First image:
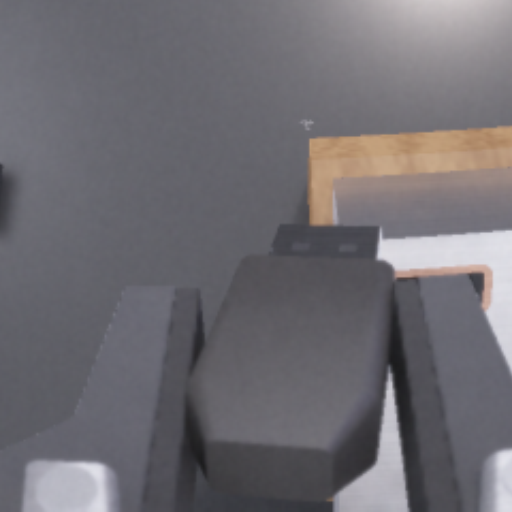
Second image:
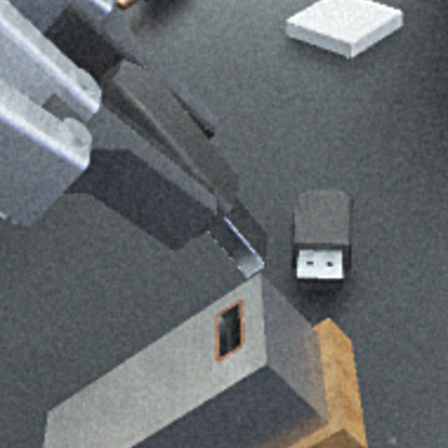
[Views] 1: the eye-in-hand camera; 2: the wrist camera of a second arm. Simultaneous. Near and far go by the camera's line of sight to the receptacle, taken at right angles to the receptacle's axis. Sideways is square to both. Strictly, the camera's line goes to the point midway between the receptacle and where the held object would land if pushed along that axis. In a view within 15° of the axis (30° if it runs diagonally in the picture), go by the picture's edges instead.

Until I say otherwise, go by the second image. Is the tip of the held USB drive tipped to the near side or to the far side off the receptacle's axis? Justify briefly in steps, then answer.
If it were straight, the held USB drive would be seen about 62° from end-on
It's seen about 71° from end-on
Its tail end leans 71 - 62 = 9° to the far side, so its tip points to the near side
So: near side
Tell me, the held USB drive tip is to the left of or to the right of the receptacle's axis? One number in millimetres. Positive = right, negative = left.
13.8
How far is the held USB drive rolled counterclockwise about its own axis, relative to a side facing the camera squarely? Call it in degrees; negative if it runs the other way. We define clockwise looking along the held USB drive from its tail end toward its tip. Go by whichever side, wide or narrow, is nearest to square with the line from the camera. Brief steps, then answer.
Across its tip, its midline runs from (249, 262) to (267, 250)
Square to the camera, that would run from (249, 264) to (267, 248)
So it's rolled about 21° clockwise
So: -21
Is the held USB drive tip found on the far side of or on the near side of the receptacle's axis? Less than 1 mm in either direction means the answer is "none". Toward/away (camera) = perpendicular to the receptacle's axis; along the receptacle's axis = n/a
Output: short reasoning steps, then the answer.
The second image: tip at (258, 256), receptacle at (229, 330)
The first image: tip at (330, 241), receptacle at (433, 293)
Let g be the gap along the axis, d the offset away from the second image's camera, and s the offset to the right in the second image
s ≈ 13.8 mm
In the second image it looks 5.6 mm out along the axis: 0.87 g + 0.49 d - 0.02 s = 5.6
In the first image it looks -9.8 mm across the axis (right is positive): -0.99 d - 0.16 s = -9.8
Solving: g = 2.4 mm, d = 7.7 mm
So: far side
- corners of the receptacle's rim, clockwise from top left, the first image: (382, 278), (484, 271), (482, 306), (382, 314)
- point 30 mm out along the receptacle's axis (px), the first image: (474, 445)
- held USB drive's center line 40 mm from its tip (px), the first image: (270, 466)
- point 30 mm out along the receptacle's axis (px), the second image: (115, 221)
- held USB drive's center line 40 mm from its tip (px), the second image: (110, 81)
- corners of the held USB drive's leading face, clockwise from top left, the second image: (251, 248), (269, 236), (265, 265), (247, 278)
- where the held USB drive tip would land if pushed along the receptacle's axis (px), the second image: (265, 264)
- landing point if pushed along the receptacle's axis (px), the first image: (329, 232)
